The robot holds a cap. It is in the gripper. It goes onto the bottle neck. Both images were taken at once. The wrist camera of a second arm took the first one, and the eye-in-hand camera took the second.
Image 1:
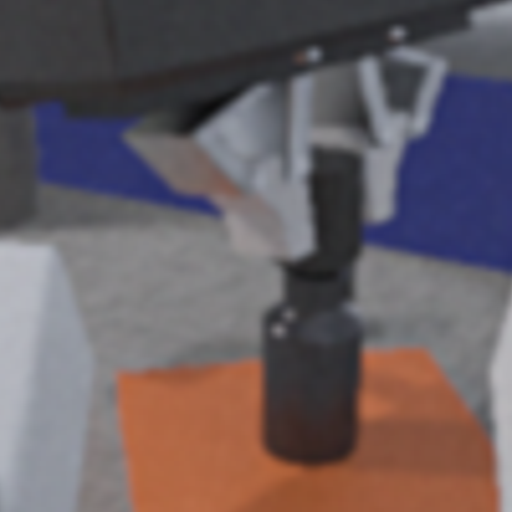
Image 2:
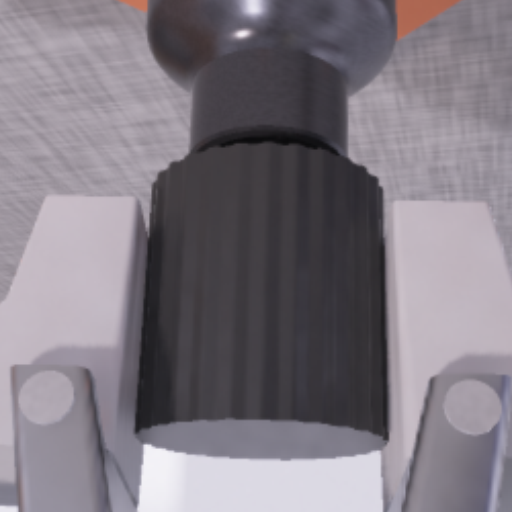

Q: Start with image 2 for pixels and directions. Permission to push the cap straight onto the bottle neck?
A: Yes. It's lined up and straight, so slide it straight on.

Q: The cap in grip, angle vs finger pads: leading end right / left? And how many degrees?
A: 0°
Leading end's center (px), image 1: (315, 254)
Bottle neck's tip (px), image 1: (314, 267)
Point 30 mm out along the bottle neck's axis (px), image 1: (317, 157)
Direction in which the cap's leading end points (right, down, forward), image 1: [-0.01, 0.89, 0.46]
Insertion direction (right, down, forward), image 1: [-0.01, 0.89, 0.45]
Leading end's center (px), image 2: (267, 197)
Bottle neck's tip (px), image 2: (267, 167)
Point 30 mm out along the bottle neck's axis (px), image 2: (261, 444)
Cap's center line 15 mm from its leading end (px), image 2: (263, 331)
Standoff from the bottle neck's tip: 3.5 mm
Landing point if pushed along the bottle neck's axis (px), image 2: (267, 167)
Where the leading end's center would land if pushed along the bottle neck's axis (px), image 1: (314, 267)
